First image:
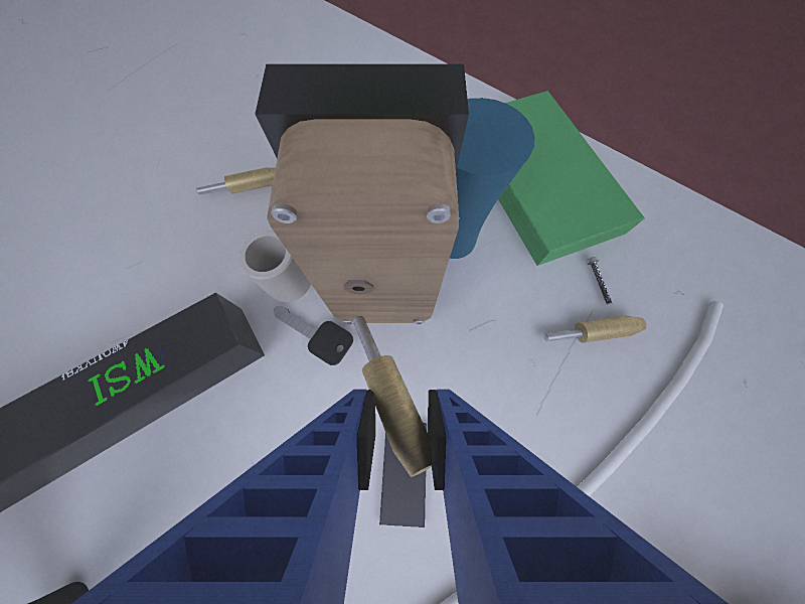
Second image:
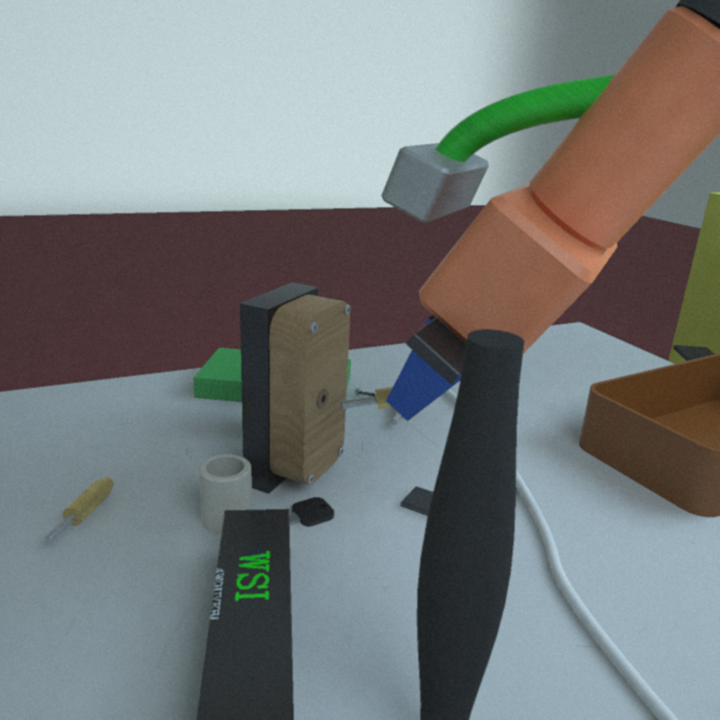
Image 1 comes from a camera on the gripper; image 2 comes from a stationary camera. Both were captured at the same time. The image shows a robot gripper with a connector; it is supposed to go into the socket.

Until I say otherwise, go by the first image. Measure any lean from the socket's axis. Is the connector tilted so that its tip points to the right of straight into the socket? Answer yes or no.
no

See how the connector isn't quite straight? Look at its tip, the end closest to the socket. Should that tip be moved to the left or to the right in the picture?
Right

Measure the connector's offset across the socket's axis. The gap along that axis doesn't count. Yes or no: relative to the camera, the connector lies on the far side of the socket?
Yes

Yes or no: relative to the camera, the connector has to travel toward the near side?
Yes

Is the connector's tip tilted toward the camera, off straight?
No.

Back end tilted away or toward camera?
toward

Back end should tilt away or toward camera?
away
